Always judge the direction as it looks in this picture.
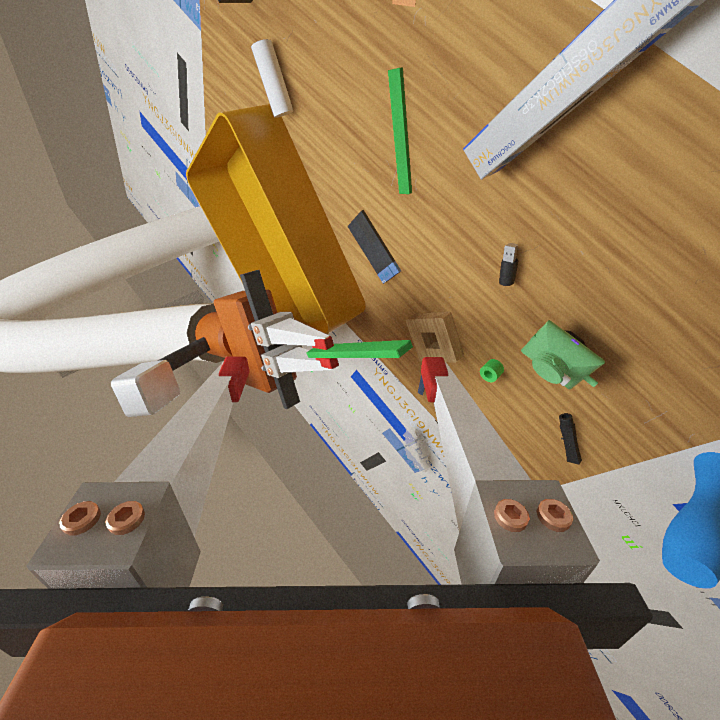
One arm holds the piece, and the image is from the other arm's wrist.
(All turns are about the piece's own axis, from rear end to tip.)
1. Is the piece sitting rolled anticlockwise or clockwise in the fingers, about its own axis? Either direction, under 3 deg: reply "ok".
anticlockwise

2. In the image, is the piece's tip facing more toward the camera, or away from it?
toward
